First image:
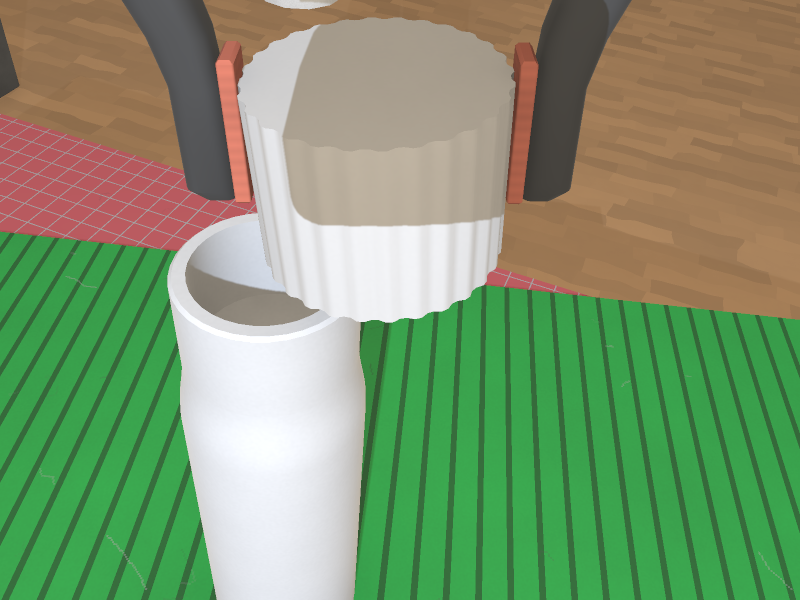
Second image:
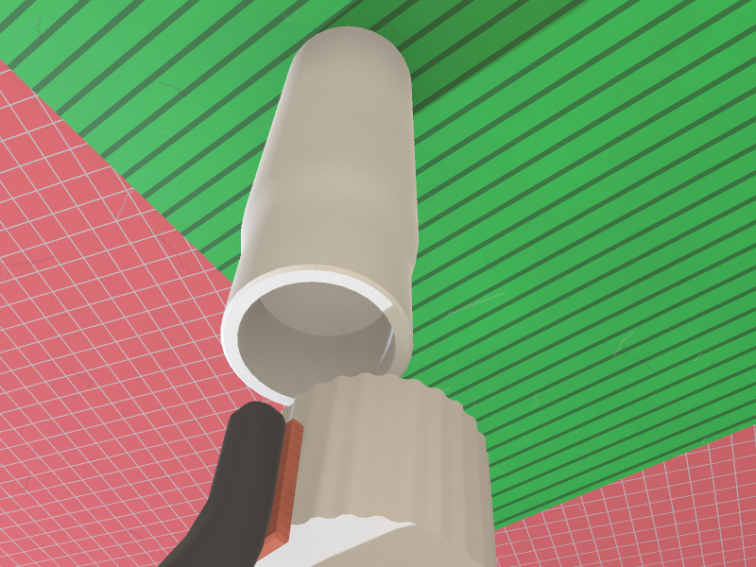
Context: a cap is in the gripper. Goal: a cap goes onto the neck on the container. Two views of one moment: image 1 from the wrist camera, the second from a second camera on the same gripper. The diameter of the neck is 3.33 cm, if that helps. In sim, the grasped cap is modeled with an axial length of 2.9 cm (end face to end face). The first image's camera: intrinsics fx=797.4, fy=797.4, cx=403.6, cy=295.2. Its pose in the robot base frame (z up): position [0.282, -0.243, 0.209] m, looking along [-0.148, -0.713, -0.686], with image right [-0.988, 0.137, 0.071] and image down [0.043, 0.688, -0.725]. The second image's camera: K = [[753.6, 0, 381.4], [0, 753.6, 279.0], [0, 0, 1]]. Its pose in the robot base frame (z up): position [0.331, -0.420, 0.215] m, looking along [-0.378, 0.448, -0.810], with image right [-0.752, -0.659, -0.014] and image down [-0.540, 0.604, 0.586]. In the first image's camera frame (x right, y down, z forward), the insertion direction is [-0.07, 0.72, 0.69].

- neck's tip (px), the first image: [266, 269]
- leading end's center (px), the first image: [383, 239]
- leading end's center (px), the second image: [377, 458]
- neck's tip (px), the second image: [316, 345]
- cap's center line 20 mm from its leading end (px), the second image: [368, 554]
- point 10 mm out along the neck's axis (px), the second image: [311, 386]
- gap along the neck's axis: 10.4 mm
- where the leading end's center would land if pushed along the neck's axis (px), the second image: [378, 415]
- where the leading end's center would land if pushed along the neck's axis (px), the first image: [380, 286]
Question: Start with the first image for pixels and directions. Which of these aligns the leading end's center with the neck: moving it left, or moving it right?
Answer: left
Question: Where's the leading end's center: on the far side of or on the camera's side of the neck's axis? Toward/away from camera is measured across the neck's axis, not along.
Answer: camera's side
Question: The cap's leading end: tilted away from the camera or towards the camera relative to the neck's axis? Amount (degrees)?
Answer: towards, 1°
